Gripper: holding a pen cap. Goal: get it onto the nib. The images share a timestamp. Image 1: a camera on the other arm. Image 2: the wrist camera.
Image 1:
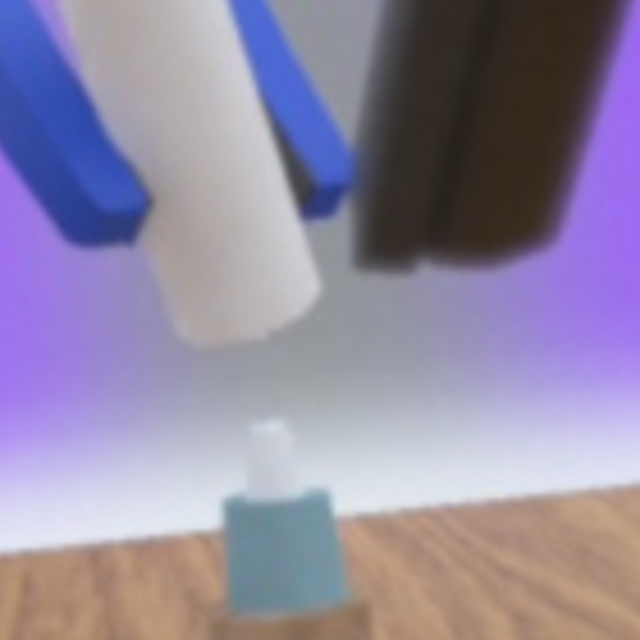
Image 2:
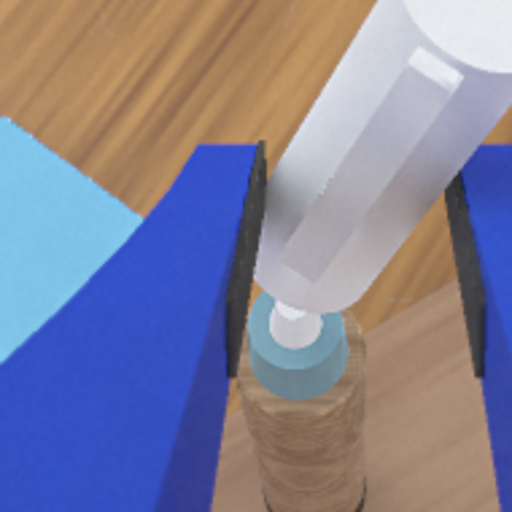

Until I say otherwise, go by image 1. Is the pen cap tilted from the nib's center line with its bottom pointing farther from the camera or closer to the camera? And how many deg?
22° farther
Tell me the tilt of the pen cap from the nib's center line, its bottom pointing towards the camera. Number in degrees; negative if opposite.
-22
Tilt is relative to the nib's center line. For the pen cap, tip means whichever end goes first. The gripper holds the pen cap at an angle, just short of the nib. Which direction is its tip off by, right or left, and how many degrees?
Right, 12 degrees
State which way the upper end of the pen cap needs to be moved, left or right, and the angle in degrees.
Right, 12 degrees
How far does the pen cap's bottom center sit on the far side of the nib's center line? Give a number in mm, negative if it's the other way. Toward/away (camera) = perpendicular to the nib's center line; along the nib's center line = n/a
-3
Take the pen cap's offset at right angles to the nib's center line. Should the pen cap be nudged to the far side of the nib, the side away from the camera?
Yes
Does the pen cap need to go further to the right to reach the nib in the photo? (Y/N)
Y
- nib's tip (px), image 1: [267, 425]
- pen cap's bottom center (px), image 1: [248, 308]
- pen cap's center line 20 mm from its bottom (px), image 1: [190, 141]
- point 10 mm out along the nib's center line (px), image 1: [257, 334]
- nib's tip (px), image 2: [292, 303]
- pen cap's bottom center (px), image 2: [306, 251]
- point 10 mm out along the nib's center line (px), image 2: [289, 274]
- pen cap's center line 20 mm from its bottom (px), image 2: [373, 155]
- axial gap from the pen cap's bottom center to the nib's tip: 13 mm
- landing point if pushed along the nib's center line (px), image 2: [310, 290]
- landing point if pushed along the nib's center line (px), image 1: [261, 429]
